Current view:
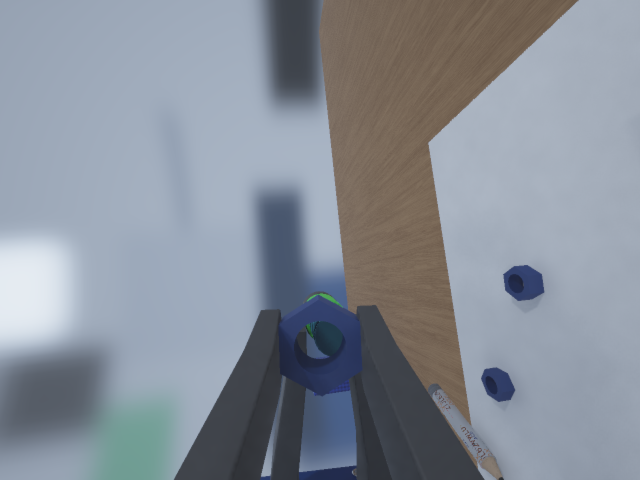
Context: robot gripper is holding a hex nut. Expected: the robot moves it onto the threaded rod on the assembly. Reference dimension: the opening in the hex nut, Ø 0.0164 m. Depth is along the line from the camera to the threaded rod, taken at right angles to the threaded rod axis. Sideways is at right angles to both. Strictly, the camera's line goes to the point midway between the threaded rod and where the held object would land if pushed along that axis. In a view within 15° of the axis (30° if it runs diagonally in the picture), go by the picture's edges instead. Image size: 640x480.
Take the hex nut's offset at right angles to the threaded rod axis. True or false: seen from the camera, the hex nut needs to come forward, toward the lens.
False

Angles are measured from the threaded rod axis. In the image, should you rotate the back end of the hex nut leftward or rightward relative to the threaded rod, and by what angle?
Rightward, 5°

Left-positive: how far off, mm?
5 mm

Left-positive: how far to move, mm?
-5 mm

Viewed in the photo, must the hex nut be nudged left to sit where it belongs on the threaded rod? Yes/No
No
